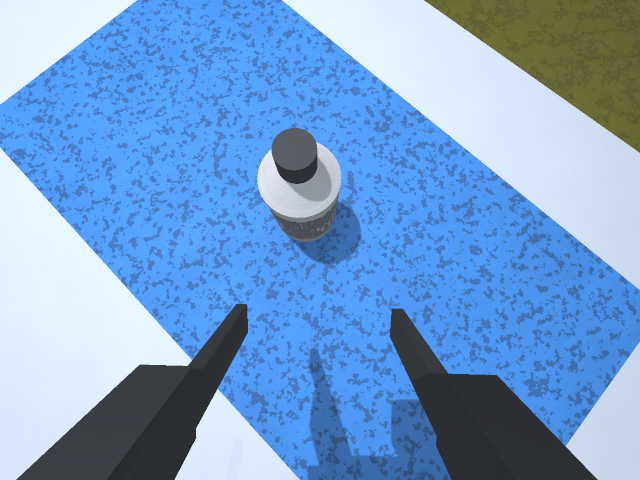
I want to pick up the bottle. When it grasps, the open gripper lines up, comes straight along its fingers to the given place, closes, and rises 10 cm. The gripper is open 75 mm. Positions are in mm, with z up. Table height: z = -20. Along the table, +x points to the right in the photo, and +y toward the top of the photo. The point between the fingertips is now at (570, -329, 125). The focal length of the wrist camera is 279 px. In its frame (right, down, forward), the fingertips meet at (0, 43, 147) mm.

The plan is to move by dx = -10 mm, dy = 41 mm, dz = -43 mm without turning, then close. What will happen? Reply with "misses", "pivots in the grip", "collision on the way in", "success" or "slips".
misses

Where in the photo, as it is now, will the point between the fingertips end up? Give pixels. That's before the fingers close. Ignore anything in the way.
(305, 253)
